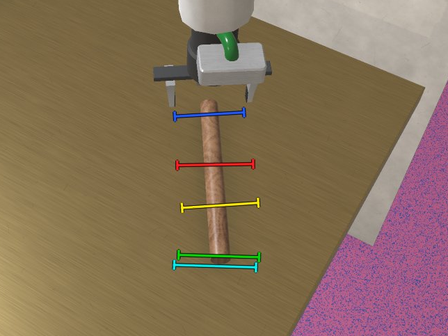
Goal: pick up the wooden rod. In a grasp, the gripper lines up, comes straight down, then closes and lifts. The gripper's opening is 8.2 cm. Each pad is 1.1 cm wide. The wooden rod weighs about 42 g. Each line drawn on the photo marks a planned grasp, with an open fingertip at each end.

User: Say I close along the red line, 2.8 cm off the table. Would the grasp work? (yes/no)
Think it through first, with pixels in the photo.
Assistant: Open fingertips: (177, 165) and (253, 164)
Way in: clear.
Between the pads: nothing. They close 0.8 cm short of it.
Answer: no
